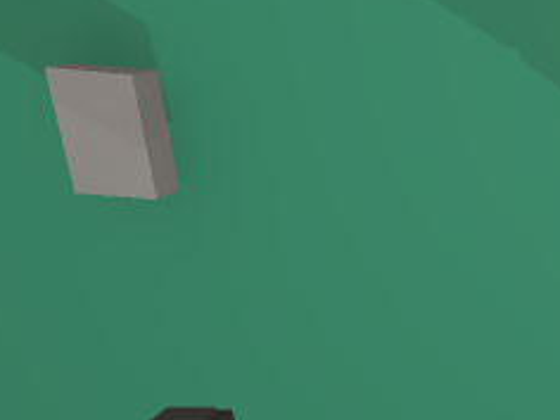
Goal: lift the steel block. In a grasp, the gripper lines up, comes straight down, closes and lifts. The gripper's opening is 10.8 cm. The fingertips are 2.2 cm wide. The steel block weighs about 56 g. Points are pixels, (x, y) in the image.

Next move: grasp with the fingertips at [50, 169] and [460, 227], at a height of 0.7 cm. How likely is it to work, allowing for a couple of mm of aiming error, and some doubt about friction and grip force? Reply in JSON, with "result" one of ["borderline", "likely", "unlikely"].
{"result": "borderline"}
